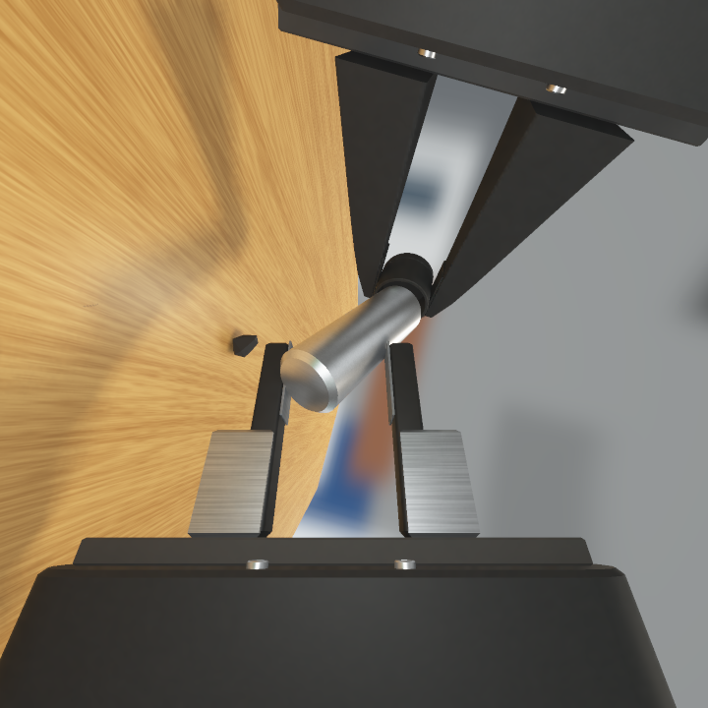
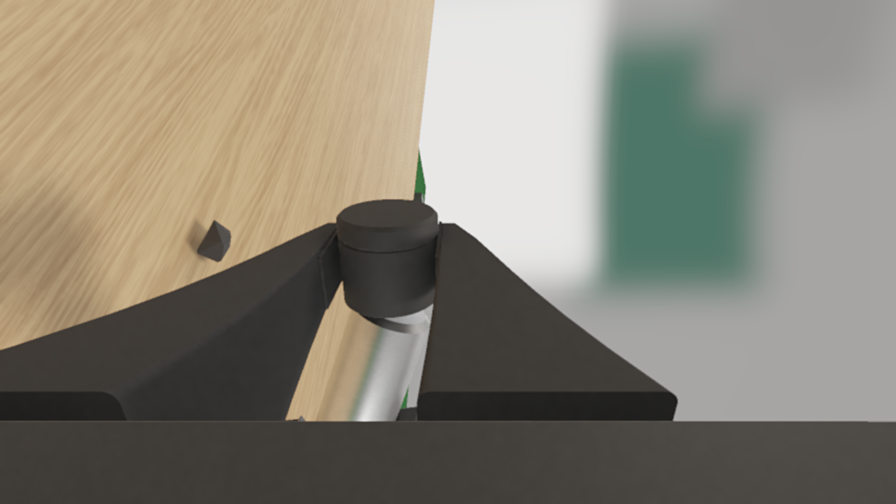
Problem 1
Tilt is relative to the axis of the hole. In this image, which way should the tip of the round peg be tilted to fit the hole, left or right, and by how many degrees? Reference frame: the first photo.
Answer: Left, 19 degrees
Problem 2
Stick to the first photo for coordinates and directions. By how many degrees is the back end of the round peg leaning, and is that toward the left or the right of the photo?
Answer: 19°, toward the left.
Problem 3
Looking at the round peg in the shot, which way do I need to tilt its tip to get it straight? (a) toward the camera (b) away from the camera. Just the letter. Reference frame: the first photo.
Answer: a
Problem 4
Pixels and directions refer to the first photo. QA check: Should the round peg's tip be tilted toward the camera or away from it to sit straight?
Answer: The tip should be tilted 11° toward the camera.
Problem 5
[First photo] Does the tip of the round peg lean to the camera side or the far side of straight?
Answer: It leans to the far side, by 11°.
